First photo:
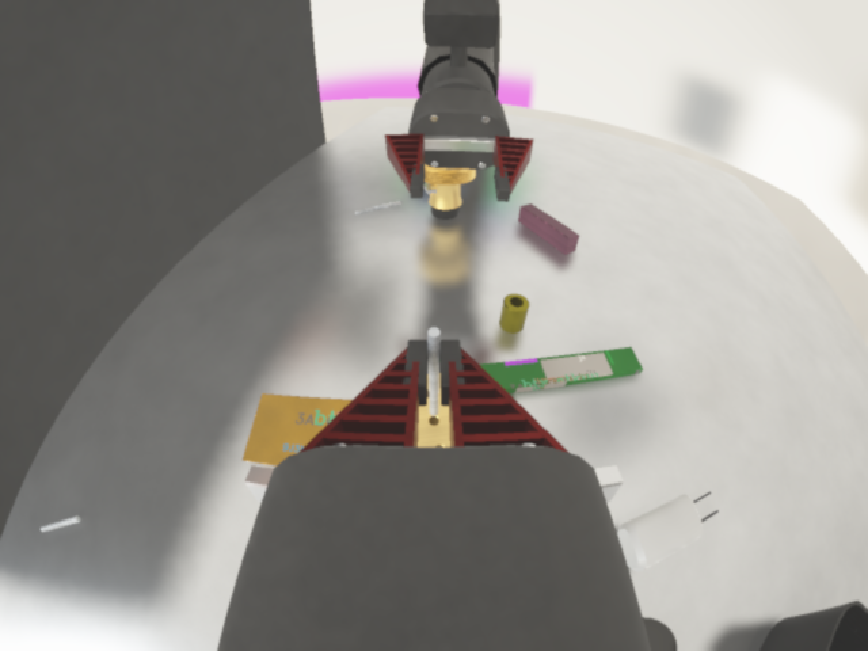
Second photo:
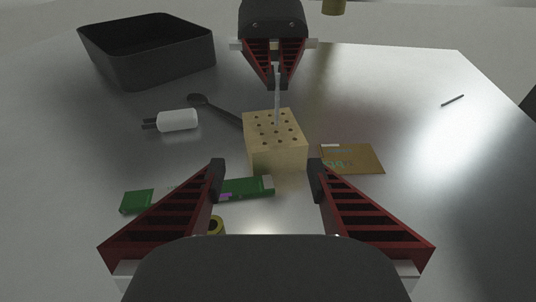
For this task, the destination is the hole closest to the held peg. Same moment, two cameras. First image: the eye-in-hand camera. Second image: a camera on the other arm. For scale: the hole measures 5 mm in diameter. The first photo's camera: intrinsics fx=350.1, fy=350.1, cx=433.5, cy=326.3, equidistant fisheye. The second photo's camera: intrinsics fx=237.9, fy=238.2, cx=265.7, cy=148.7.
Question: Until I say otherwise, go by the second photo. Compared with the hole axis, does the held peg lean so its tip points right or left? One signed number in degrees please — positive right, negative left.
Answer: 0
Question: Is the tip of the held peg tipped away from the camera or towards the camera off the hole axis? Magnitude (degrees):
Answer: 0°
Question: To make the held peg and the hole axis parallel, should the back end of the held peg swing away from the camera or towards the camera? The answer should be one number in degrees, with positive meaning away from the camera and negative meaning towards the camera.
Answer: 0
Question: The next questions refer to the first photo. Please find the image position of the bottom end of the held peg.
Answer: (434, 411)
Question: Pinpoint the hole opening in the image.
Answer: (434, 420)
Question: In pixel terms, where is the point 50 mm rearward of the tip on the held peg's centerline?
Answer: (434, 337)
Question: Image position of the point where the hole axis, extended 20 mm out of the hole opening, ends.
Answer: (434, 398)
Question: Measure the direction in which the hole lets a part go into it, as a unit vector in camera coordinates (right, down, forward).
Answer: [0.00, 0.68, 0.74]
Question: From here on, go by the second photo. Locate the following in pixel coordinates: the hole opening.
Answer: (276, 131)
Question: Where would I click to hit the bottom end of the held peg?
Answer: (276, 124)
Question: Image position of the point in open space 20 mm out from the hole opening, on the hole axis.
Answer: (276, 115)
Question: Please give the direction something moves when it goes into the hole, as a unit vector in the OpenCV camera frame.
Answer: [0.01, 0.74, 0.67]
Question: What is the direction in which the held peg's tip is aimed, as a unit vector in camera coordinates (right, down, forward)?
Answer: [0.01, 0.74, 0.67]
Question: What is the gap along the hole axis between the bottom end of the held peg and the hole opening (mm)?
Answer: 9 mm
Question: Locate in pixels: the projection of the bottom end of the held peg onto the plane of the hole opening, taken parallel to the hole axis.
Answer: (276, 131)
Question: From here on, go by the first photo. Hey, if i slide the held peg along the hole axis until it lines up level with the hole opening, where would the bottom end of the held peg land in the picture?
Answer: (434, 420)
